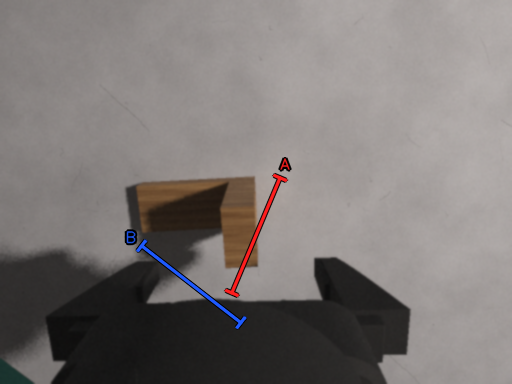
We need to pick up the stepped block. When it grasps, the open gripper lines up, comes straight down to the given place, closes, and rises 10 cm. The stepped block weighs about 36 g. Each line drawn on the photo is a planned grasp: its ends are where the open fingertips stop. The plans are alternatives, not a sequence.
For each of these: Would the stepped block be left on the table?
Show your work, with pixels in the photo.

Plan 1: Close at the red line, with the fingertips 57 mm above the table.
Open fingertips: [231, 292] and [280, 177]
Way in: clear.
The fingers overlap it by 17 mm from their tips.
They meet a corner or a slope.
That's too steep for friction to hold.
Answer: Yes.

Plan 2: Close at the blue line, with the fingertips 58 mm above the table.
Open fingertips: [141, 245] and [240, 322]
Way in: clear.
Between the pads: nothing. They close 21 mm to the side of it.
Answer: Yes.
